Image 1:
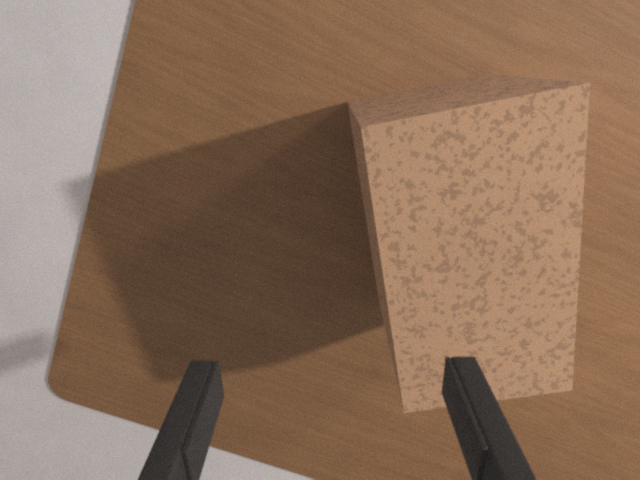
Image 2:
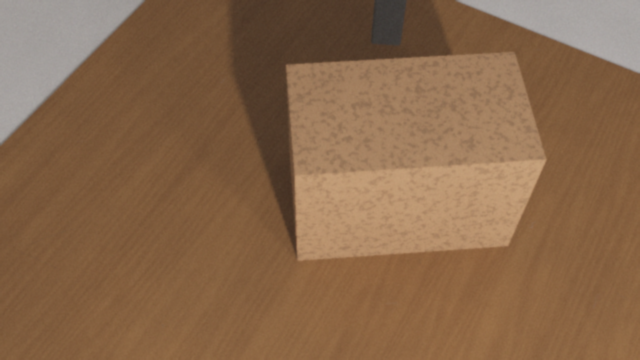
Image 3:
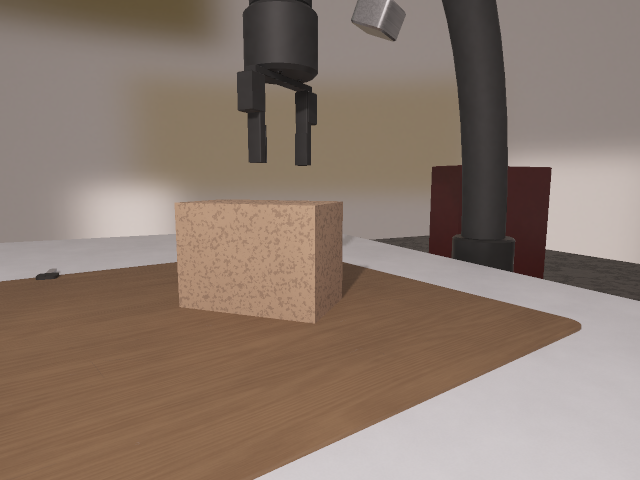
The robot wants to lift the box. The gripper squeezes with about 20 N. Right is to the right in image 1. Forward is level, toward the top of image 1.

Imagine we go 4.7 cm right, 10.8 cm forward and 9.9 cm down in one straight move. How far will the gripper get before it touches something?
About 5.2 cm
